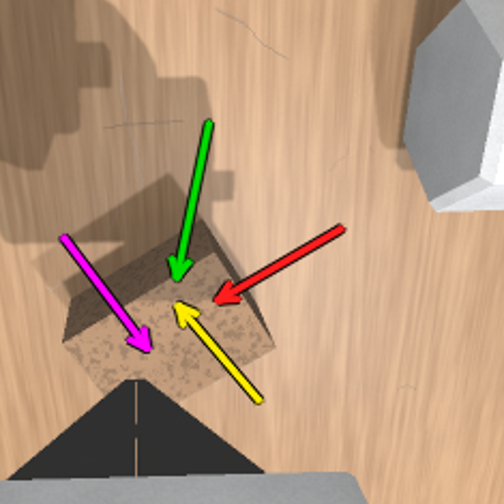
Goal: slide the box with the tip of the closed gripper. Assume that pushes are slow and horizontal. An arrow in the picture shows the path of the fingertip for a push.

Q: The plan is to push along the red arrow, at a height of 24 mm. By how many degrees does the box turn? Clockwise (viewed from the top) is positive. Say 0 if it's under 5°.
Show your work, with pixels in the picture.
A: The push goes from (341, 228) to (218, 300).
In the picture, it goes mostly left.
The center of mass is at (167, 322). Projected to the push's height, it's at (167, 329).
The push's line passes through the center of mass.
Pushing left, through the center of mass, slides it with almost no turn.
Answer: 0
